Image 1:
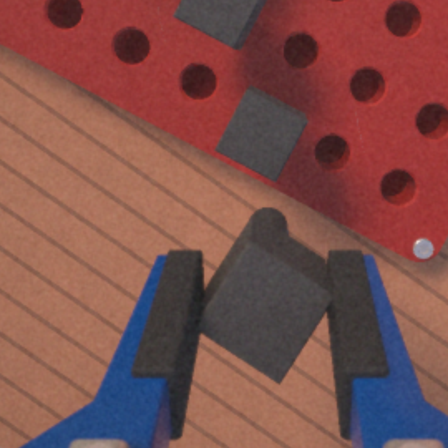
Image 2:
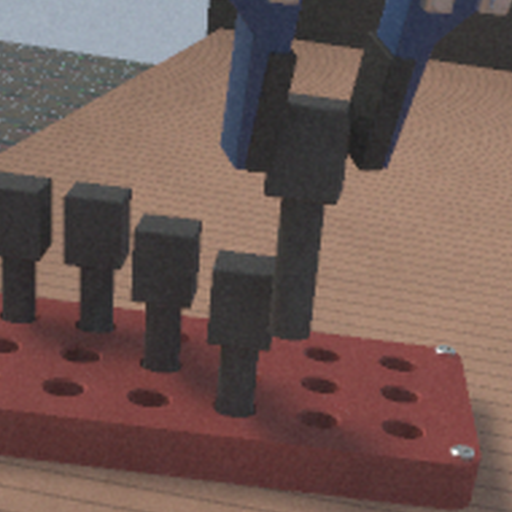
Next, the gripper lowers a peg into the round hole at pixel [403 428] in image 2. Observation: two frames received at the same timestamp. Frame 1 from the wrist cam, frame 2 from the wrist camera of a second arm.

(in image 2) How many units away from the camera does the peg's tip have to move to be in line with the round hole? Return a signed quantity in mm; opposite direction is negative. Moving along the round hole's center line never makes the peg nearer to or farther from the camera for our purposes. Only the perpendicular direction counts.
+23.6
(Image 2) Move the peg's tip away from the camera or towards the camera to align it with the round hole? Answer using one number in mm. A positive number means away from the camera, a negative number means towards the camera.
+23.6
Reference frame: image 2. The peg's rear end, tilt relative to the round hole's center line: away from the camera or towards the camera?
away
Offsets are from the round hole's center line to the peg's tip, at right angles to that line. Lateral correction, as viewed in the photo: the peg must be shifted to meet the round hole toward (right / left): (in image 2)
Right
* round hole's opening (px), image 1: [398, 188]
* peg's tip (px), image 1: [267, 227]
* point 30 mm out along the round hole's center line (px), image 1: [423, 215]
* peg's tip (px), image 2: [289, 333]
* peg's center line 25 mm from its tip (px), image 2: [299, 232]
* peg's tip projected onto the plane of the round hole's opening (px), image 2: [275, 447]
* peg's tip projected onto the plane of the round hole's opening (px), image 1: [269, 196]
